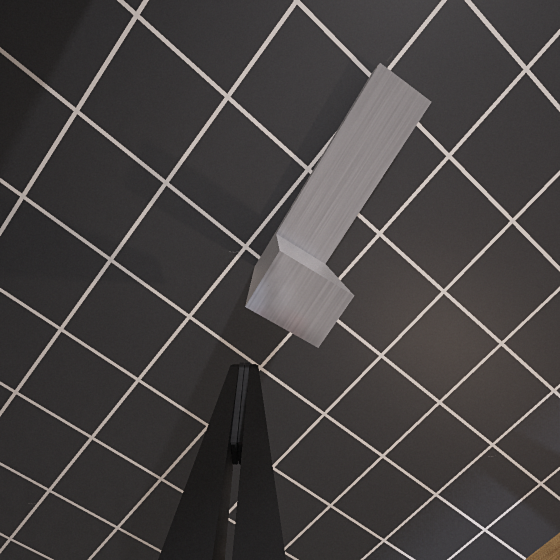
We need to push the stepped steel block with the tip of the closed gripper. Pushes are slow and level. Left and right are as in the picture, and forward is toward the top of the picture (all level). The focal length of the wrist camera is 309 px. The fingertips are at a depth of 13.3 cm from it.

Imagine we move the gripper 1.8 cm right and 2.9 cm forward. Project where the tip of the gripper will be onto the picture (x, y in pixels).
(287, 307)

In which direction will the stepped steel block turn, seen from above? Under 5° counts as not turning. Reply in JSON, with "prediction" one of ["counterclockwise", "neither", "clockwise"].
{"prediction": "neither"}
